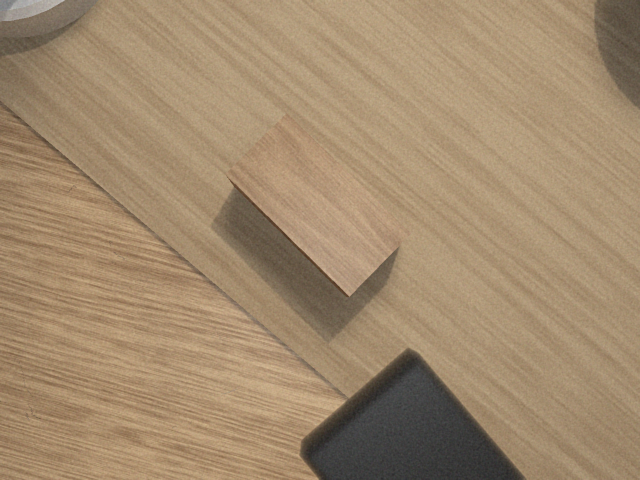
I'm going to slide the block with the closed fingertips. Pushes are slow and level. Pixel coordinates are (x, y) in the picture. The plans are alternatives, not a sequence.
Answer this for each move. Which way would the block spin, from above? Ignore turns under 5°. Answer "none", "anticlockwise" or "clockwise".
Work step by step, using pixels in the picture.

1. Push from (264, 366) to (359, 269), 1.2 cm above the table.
Center of mass: (317, 208)
Looking along the push, its line passes 2.8 cm right of the center of mass.
Pushing on the right turns it counterclockwise.
Answer: anticlockwise

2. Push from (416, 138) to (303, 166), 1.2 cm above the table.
Center of mass: (317, 208)
Looking along the push, its line passes 1.8 cm right of the center of mass.
Pushing on the right turns it counterclockwise.
Answer: anticlockwise

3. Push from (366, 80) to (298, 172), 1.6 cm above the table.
Center of mass: (317, 208)
Looking along the push, its line passes 1.4 cm right of the center of mass.
Pushing on the right turns it counterclockwise.
Answer: anticlockwise
